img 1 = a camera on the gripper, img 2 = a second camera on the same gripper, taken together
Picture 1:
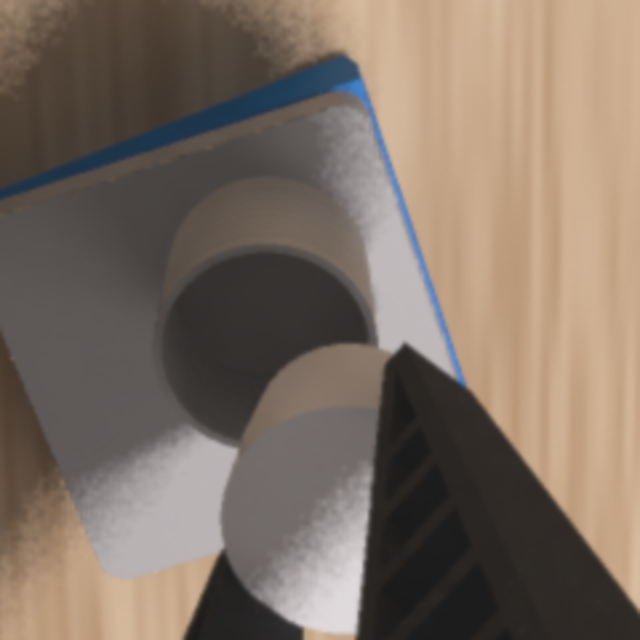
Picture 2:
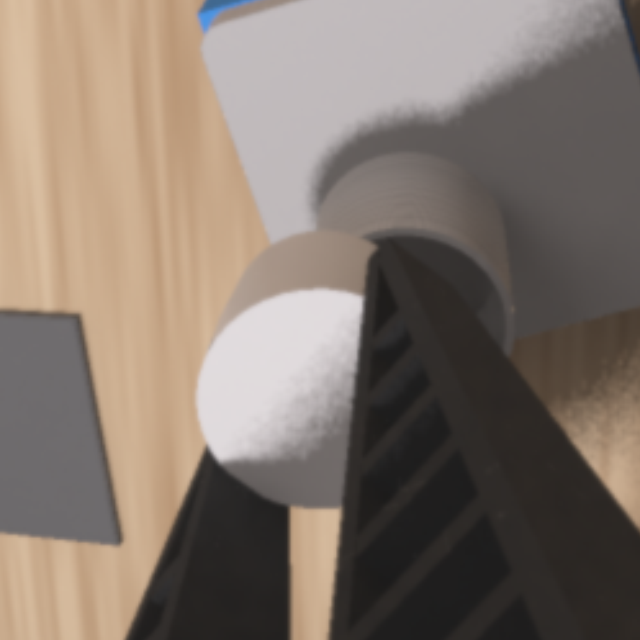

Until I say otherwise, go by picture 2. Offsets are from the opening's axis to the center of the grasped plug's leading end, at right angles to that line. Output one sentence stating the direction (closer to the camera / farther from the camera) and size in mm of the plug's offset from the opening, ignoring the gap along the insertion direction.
The plug is 6 mm closer to the camera.

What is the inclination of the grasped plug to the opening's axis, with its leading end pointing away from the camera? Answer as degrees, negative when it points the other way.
+0.4

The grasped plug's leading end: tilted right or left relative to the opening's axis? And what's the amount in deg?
2.9° left

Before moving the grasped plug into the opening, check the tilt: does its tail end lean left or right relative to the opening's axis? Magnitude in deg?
2.9° right
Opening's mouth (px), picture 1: x=265, y=349
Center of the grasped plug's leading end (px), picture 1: x=350, y=431
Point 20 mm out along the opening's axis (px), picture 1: x=263, y=416
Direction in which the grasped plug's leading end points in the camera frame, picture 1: [0.02, -0.26, 0.97]
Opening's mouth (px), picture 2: x=406, y=326
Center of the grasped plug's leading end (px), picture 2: x=323, y=315
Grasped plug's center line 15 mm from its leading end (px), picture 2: x=321, y=370
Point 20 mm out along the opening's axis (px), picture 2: x=404, y=398
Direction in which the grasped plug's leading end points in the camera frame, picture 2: [0.02, -0.26, 0.97]
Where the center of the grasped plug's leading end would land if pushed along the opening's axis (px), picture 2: x=329, y=280
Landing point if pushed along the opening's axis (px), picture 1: x=347, y=395

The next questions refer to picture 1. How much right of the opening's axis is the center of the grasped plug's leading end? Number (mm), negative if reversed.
+12

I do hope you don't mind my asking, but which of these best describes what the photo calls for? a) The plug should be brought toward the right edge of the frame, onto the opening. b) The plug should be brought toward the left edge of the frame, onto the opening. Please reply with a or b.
b
